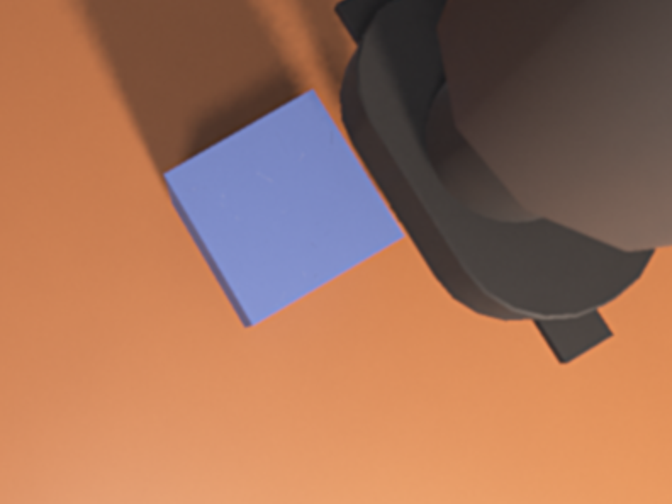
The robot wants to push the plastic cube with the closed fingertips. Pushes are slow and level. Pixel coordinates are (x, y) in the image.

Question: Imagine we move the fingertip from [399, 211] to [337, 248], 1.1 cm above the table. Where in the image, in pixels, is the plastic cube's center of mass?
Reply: [276, 218]

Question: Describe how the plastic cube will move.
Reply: It slides, and turns clockwise by about 15° (seen from above).
